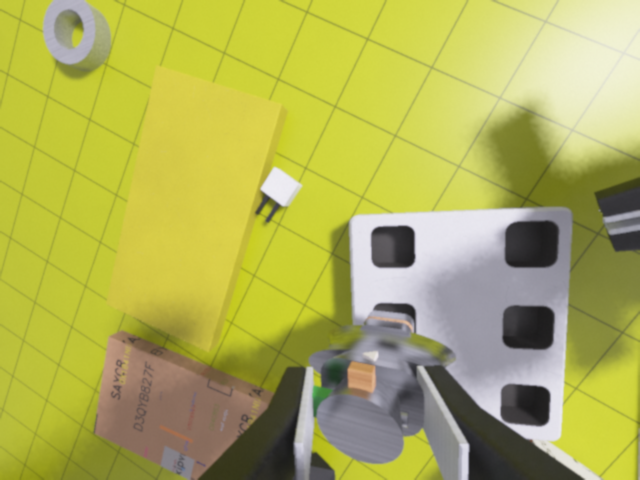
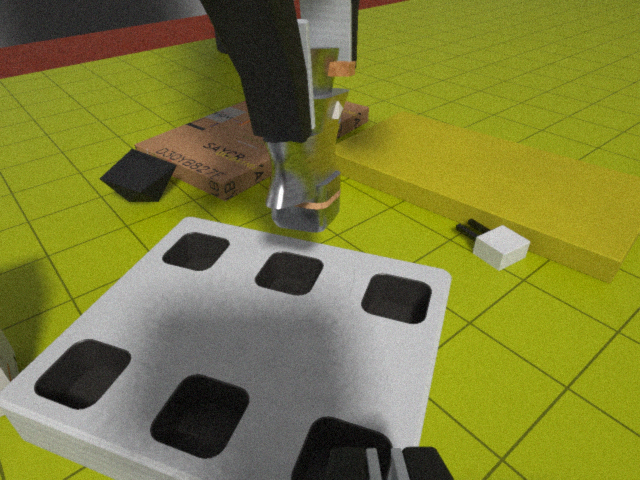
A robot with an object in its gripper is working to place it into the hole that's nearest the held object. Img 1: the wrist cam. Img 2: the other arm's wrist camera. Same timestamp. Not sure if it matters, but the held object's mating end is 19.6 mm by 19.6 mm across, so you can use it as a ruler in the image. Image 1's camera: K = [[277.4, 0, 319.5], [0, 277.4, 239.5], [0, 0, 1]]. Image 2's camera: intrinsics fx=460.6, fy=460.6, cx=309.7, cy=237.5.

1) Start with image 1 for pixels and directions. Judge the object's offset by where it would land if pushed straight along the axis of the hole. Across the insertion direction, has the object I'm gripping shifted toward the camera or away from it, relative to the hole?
It has shifted toward the camera.
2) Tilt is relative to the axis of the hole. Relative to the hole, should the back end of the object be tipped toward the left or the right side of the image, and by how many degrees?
Toward the right side, 12 degrees
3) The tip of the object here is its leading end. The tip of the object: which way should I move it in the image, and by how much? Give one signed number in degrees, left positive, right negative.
12°
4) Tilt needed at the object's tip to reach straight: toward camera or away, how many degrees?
Away, 2°
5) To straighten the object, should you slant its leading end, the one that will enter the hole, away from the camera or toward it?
away
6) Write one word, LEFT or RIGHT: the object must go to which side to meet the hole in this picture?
RIGHT
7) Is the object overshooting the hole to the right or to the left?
left
